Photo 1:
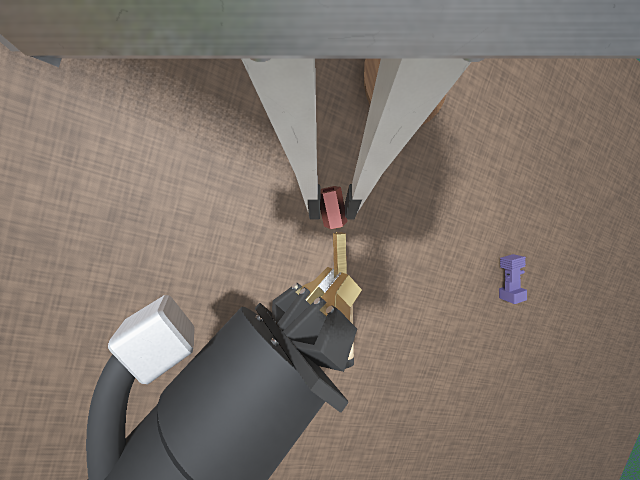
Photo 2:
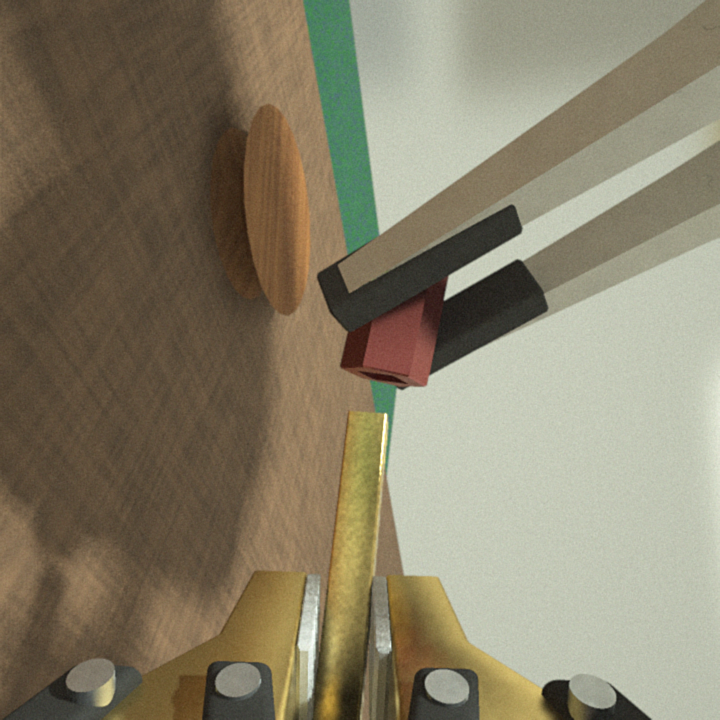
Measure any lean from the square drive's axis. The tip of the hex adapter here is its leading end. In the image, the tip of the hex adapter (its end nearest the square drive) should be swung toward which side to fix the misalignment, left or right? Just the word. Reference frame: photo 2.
right
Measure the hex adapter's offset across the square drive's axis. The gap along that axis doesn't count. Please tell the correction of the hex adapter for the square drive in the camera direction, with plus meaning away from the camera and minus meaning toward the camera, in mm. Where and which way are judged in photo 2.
+3 mm
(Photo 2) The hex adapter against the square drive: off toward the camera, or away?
toward the camera
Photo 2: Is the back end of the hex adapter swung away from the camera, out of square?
No
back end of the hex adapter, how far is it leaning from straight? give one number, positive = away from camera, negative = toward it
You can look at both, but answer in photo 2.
-15°
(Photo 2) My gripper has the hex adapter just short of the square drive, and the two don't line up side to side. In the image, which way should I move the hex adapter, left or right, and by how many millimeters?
Left, 2 mm
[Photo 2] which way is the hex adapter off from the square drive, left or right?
right
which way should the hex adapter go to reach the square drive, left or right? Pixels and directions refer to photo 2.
left
